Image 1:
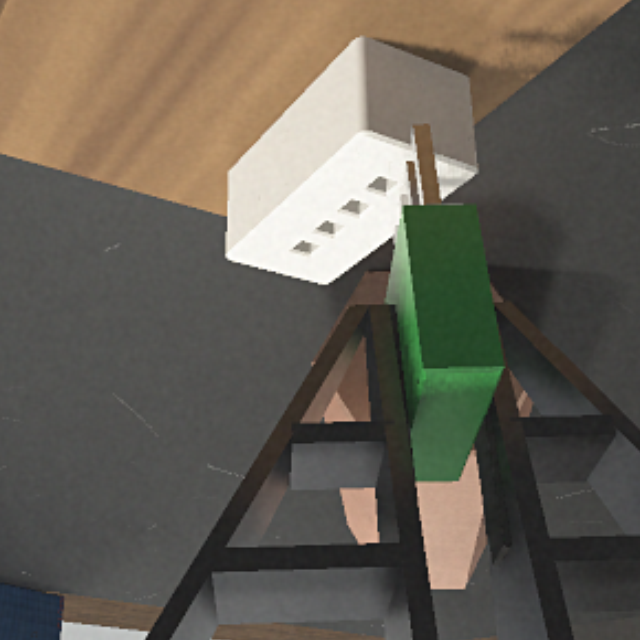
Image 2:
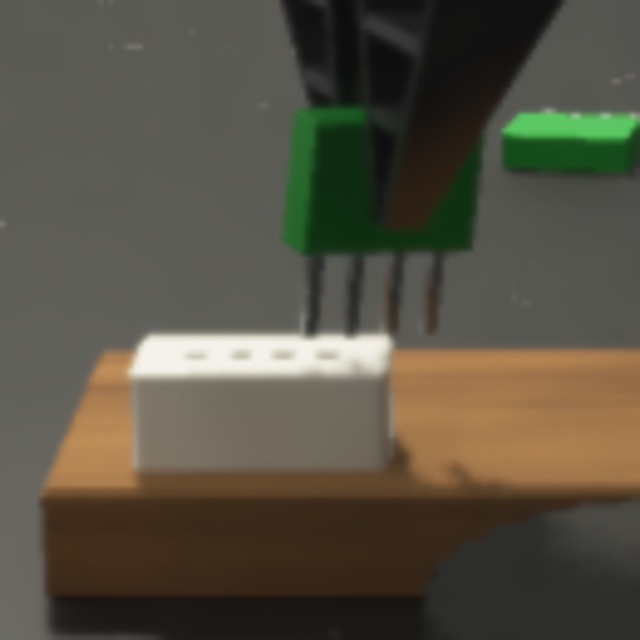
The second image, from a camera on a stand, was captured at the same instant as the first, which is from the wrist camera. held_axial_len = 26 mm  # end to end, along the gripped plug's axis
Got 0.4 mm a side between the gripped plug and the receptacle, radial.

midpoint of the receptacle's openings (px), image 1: [342, 219]
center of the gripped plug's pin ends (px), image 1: [410, 182]
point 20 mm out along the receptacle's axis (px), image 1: [347, 397]
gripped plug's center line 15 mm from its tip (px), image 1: [427, 316]
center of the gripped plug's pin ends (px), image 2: [368, 336]
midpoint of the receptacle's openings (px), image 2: [262, 354]
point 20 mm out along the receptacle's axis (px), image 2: [256, 186]
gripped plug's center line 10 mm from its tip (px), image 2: [376, 252]
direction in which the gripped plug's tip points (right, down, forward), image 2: [-0.09, 0.96, 0.25]
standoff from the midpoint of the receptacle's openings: 2.1 mm
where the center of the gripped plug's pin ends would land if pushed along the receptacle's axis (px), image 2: [368, 353]
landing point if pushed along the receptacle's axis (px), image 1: [409, 164]
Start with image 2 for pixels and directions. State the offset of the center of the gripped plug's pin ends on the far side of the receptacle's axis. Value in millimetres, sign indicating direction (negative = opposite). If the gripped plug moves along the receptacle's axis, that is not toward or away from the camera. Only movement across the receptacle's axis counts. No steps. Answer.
-0.8
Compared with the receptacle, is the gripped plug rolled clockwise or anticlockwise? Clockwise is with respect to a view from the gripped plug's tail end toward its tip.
anticlockwise
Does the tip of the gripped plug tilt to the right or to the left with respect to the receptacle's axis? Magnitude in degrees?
left, 7°
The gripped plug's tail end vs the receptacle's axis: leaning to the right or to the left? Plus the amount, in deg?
right, 7°
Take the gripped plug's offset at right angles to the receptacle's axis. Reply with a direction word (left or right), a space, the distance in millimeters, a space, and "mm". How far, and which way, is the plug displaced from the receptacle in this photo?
right 12.3 mm
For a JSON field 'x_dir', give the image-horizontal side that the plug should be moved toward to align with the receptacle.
left
